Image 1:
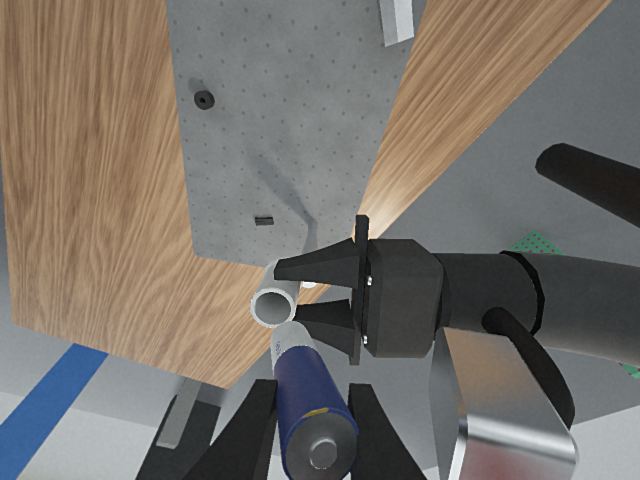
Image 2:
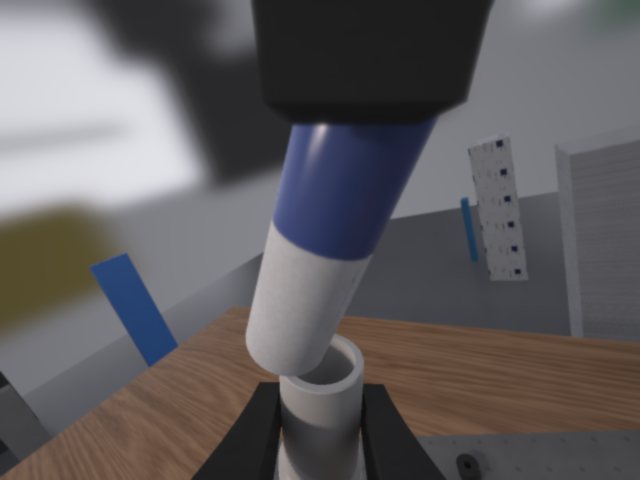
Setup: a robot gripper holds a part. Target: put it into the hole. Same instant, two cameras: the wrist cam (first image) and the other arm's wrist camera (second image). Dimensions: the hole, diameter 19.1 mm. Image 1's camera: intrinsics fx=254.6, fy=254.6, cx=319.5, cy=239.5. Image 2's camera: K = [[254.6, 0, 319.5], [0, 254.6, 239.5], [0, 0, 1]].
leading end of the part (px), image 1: (289, 340)
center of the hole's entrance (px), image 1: (272, 308)
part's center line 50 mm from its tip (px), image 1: (310, 407)
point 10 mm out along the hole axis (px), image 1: (268, 320)
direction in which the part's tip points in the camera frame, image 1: [-0.23, 0.01, 0.97]
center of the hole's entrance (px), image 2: (321, 357)
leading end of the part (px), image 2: (286, 338)
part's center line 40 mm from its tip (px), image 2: (346, 168)
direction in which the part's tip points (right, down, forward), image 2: [-0.29, 0.83, 0.48]
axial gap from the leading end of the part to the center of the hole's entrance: 0.0140 m
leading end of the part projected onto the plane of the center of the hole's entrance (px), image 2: (288, 388)
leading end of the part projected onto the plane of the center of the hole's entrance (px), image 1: (293, 322)

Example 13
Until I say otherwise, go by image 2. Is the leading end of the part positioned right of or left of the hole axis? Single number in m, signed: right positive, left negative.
-0.0087

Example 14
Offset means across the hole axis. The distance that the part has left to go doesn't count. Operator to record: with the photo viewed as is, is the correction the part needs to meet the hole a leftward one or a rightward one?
Rightward

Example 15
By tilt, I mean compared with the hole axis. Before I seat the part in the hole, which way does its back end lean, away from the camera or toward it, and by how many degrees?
Toward the camera, by 15 degrees.

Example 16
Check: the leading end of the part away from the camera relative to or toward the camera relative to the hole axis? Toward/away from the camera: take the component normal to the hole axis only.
toward

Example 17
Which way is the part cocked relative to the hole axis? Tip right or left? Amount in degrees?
left, 15°

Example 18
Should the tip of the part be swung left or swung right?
It should be swung right.

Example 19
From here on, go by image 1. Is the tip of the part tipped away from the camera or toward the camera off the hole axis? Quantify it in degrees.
away, 20°
